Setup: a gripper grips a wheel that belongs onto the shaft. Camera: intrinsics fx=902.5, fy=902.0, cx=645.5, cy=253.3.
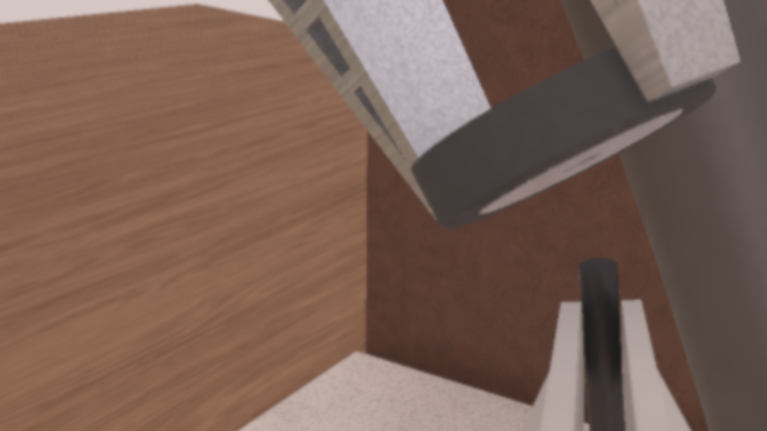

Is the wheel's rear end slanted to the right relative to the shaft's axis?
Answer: No

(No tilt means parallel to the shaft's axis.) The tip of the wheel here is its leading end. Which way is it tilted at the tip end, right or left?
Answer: right

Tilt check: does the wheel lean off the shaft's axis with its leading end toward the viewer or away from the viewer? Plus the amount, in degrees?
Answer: Toward, 20°
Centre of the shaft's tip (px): (598, 265)
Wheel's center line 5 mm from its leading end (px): (566, 132)
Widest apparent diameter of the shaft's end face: 40 px
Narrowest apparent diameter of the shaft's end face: 15 px
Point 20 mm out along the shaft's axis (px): (590, 139)
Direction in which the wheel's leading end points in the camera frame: [0.45, 0.89, 0.06]
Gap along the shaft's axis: 16.6 mm
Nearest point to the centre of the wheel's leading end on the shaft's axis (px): (592, 161)
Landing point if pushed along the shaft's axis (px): (588, 266)
